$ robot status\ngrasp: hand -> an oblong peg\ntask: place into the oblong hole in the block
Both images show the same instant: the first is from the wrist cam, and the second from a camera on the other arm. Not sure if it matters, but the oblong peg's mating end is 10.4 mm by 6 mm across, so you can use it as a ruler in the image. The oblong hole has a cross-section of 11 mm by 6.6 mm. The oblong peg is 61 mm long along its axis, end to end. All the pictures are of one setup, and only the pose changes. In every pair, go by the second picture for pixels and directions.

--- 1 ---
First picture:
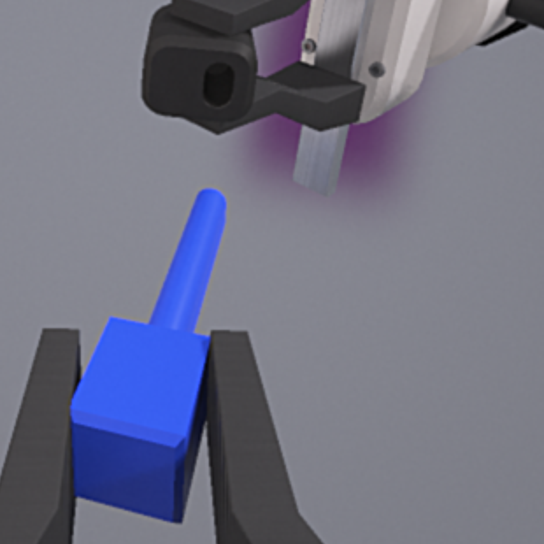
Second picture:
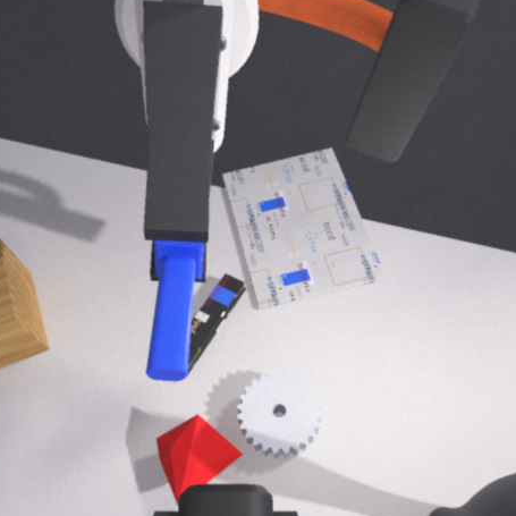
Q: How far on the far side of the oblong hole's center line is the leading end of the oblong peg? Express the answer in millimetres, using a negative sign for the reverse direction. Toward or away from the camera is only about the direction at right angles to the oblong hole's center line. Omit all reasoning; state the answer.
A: 1
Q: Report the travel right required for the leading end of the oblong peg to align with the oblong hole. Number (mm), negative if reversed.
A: 15
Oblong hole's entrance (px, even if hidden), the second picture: x=225, y=489
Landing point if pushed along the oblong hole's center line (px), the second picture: x=159, y=489

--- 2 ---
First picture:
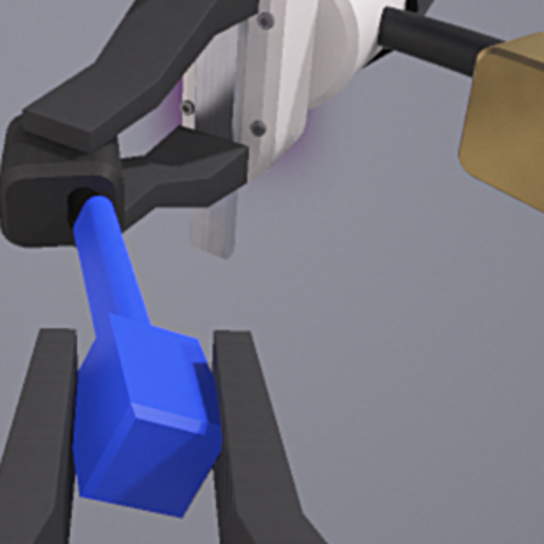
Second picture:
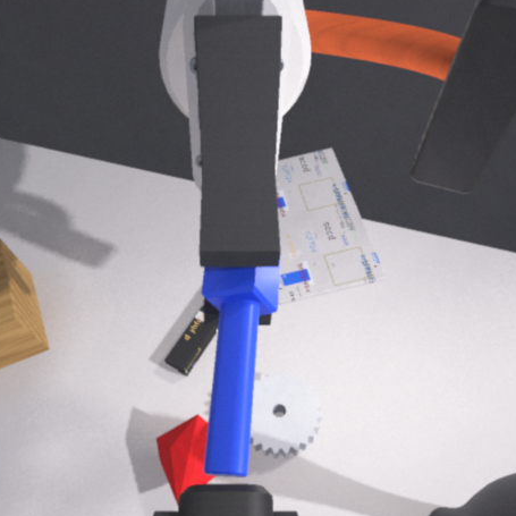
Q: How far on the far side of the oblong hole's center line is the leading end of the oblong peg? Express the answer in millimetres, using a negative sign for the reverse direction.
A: -2
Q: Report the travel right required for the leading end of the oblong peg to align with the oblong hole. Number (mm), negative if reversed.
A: 0
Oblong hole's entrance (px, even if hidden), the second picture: x=225, y=489
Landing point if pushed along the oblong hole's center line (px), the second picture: x=225, y=487
